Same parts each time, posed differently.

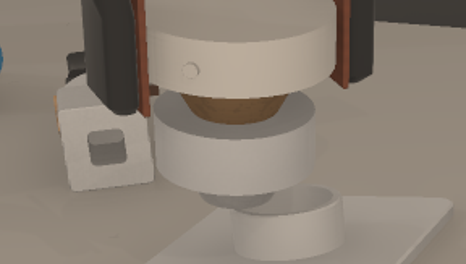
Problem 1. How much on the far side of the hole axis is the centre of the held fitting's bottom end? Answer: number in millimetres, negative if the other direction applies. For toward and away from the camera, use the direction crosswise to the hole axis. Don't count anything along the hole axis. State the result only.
-5.3
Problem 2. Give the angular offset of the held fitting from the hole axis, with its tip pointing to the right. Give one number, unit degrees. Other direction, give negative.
-6

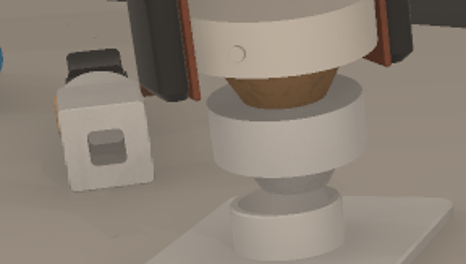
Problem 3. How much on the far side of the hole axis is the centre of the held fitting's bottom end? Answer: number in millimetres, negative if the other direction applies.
0.9

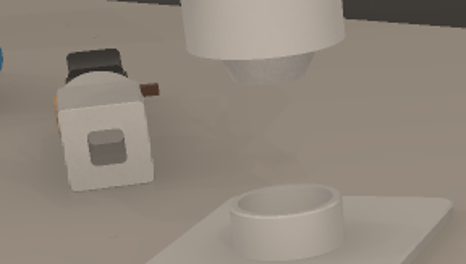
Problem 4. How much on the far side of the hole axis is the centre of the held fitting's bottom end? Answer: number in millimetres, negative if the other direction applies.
0.0
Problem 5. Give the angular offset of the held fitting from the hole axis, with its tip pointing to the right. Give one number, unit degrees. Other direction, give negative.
0
